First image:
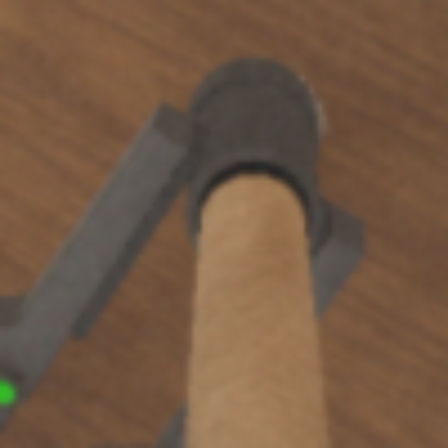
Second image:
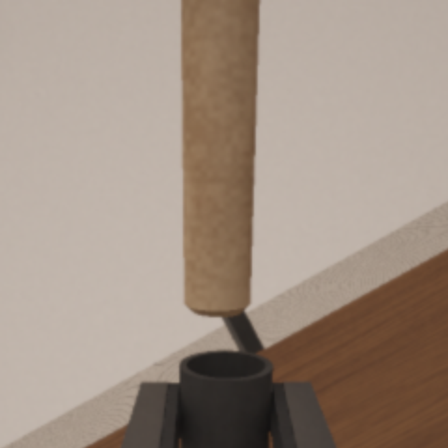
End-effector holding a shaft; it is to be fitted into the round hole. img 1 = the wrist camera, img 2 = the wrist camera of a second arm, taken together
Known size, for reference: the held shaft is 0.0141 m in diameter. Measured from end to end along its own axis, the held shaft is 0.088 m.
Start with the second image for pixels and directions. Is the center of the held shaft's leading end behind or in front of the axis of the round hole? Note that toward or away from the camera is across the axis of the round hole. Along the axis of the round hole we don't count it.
Behind
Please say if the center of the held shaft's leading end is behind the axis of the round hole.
Yes
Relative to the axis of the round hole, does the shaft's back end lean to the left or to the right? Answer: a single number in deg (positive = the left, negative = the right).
0
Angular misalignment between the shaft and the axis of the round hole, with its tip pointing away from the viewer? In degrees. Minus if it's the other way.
0
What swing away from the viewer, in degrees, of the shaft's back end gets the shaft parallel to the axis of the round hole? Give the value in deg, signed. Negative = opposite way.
0
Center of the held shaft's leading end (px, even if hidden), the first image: [252, 221]
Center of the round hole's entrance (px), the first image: [253, 216]
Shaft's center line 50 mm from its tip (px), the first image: [255, 388]
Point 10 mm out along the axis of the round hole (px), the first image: [253, 241]
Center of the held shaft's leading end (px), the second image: [217, 311]
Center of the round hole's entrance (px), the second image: [226, 364]
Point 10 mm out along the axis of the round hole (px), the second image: [226, 319]
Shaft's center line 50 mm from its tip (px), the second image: [219, 43]
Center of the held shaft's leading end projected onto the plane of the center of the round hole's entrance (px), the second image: [216, 360]
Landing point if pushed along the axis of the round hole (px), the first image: [251, 194]
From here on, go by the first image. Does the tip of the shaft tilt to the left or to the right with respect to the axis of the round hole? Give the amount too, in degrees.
0°
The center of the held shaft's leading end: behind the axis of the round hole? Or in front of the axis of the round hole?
In front
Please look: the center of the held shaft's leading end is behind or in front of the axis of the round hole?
In front
